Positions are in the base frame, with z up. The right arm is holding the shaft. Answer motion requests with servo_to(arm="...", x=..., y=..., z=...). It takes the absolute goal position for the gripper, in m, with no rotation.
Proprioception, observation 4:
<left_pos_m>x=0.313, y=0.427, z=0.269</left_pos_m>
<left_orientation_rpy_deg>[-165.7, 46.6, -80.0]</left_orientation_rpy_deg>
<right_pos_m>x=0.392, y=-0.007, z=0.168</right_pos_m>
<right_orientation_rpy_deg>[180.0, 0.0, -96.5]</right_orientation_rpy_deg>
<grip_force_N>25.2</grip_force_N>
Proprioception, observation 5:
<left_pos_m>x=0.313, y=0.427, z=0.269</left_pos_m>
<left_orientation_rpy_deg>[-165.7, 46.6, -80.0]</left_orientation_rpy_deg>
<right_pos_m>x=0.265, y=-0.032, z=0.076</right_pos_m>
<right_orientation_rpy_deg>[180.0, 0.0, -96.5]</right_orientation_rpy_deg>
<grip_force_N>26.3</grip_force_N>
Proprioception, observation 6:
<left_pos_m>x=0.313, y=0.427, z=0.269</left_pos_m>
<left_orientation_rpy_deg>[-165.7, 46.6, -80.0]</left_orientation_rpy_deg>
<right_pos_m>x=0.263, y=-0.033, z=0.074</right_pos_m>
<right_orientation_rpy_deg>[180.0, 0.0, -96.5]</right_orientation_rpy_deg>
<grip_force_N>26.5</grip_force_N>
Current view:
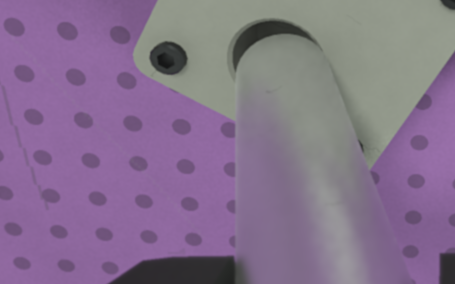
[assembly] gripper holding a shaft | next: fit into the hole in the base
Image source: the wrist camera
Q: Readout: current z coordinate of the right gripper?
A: 0.074
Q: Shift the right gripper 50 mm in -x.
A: servo_to(arm="right", x=0.213, y=-0.033, z=0.074)
